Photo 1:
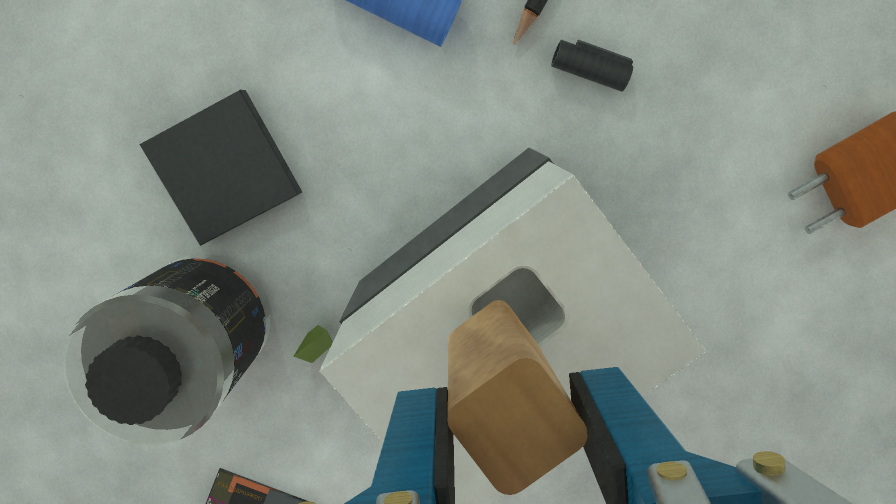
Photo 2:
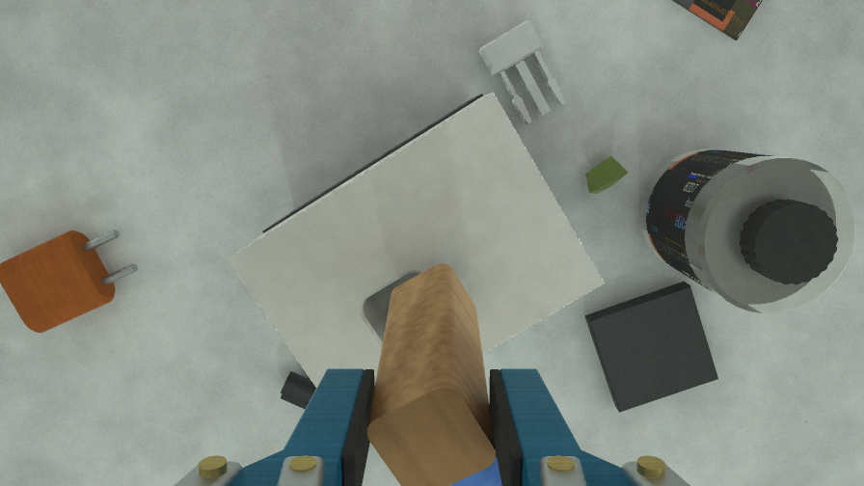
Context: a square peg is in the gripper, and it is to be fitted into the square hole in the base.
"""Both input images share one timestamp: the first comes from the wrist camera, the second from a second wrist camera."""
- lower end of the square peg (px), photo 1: (493, 345)
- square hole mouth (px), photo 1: (518, 314)
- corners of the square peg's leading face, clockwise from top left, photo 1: (443, 337), (501, 295), (543, 352), (485, 394)
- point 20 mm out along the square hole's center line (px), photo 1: (525, 335)
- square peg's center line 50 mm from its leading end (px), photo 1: (507, 390)
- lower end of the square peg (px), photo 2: (434, 303)
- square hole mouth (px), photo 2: (406, 316)
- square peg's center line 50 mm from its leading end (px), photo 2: (432, 383)
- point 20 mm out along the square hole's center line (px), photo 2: (403, 335)
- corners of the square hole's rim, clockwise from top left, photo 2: (356, 304), (417, 268), (455, 327), (395, 363)
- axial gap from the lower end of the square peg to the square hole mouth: 7 mm
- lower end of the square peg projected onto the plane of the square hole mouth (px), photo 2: (433, 297)
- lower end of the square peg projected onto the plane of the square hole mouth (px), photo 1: (491, 337)
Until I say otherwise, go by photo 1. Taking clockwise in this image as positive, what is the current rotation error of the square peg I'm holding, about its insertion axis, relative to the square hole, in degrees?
+2°
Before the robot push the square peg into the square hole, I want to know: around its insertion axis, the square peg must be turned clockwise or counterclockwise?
Counterclockwise
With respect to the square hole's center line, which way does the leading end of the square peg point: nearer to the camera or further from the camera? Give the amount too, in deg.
further, 7°
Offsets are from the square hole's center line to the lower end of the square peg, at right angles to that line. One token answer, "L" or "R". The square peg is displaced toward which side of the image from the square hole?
L
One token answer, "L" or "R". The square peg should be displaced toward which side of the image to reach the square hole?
R
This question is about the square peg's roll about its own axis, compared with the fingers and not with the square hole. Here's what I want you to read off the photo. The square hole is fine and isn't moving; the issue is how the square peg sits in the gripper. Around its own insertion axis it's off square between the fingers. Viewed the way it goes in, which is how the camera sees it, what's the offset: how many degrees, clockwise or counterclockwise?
30 degrees counterclockwise
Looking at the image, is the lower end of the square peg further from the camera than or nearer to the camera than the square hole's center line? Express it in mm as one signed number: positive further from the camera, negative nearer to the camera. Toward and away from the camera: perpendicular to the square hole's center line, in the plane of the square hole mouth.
5
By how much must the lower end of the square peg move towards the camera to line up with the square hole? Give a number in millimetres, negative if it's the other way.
5
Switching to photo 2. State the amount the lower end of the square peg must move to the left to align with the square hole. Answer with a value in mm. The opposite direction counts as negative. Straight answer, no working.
9
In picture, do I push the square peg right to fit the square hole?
No
